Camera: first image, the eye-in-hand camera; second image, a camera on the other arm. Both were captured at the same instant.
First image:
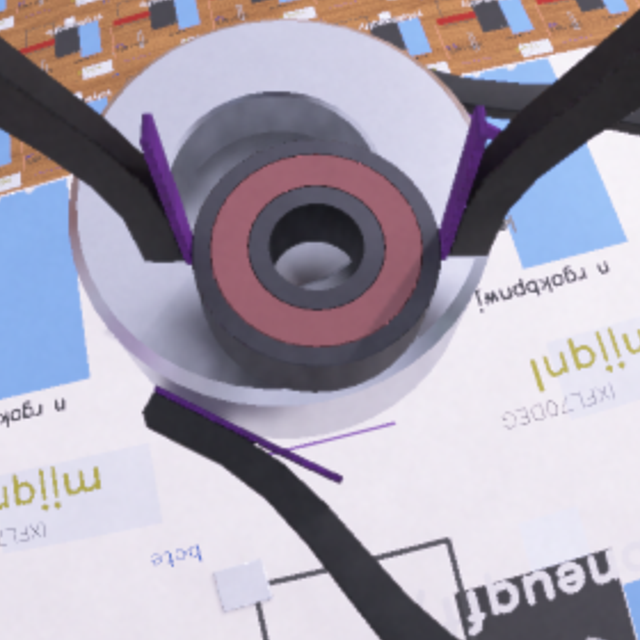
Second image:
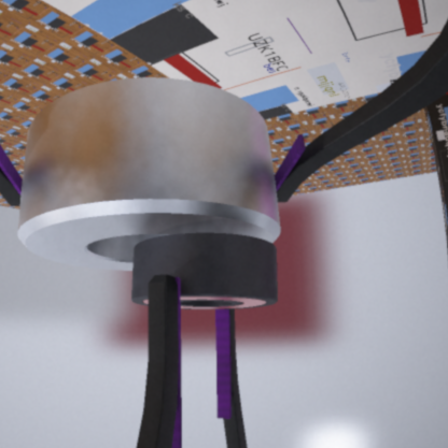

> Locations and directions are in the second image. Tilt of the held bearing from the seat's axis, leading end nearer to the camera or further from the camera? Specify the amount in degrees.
0.6° further
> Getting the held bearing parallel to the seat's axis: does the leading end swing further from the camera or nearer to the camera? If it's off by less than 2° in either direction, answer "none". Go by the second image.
none
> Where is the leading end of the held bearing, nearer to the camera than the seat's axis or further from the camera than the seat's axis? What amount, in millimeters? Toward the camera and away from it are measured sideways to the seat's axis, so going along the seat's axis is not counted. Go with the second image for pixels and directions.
14.7 mm nearer
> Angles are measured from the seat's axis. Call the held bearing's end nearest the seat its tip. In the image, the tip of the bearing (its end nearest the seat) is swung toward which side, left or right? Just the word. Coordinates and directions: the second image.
right
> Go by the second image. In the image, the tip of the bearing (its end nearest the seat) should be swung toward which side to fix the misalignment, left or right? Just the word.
left
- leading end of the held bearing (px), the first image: (314, 281)
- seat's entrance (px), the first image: (273, 185)
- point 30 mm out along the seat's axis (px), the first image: (262, 100)
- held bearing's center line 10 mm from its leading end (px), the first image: (316, 257)
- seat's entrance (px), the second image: (150, 250)
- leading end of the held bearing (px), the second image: (205, 251)
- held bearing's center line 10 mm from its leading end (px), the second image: (204, 287)
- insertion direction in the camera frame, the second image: [-0.01, -0.95, 0.30]
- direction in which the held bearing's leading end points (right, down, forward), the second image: [0.04, -0.95, 0.31]
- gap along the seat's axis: 4.0 mm
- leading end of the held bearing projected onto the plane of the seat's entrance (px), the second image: (204, 237)
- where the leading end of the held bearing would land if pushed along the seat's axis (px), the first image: (315, 289)
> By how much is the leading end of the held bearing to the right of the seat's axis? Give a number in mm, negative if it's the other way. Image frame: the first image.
6.1
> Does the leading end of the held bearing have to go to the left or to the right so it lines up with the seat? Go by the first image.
left
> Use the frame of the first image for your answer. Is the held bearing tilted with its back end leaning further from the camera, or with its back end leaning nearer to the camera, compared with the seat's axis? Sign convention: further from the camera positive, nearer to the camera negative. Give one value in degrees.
2.4
